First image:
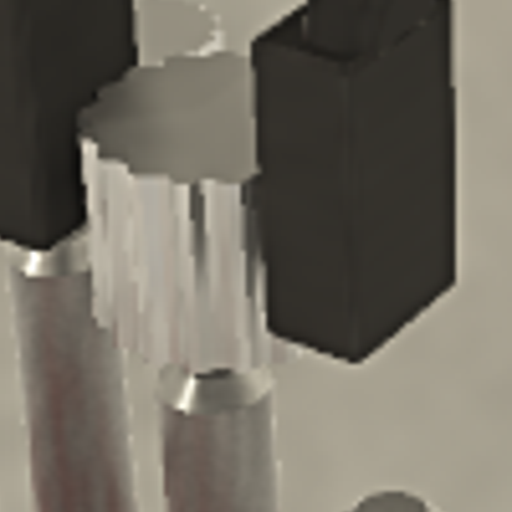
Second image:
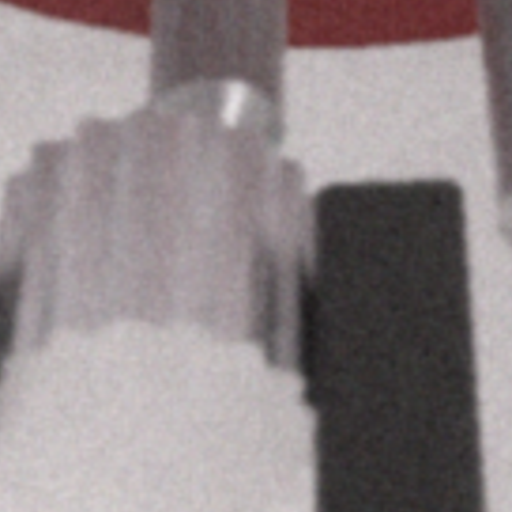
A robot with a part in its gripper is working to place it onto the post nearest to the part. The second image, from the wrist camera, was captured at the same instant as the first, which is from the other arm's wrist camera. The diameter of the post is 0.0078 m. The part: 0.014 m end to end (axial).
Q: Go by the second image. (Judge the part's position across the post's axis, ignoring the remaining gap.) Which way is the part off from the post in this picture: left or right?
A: left
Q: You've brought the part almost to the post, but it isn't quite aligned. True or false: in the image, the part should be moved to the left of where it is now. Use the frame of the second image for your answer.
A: False
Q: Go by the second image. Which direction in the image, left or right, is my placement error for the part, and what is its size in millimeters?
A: Left, 2.6 mm
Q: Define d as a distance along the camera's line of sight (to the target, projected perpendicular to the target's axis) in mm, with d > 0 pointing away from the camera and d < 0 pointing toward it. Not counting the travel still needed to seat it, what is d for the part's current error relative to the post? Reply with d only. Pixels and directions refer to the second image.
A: -0.9
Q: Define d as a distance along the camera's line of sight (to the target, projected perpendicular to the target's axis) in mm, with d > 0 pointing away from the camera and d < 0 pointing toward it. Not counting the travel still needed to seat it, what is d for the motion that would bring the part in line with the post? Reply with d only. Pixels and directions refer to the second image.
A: 0.9
